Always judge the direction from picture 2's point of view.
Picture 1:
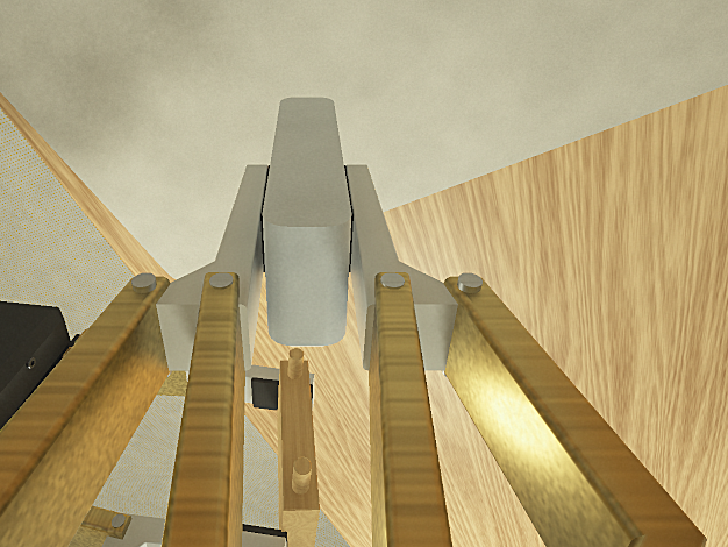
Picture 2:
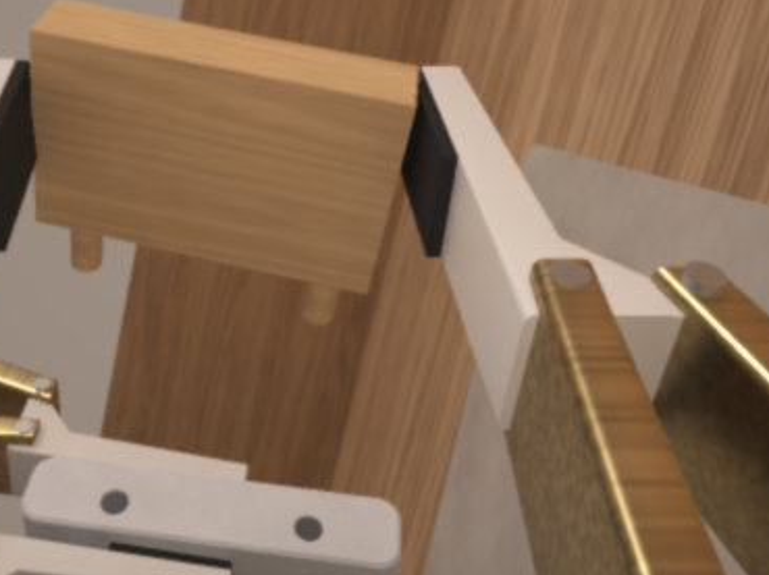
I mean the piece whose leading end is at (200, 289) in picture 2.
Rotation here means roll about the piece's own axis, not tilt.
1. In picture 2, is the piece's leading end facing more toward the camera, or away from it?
Away
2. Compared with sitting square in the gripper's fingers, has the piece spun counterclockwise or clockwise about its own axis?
Clockwise
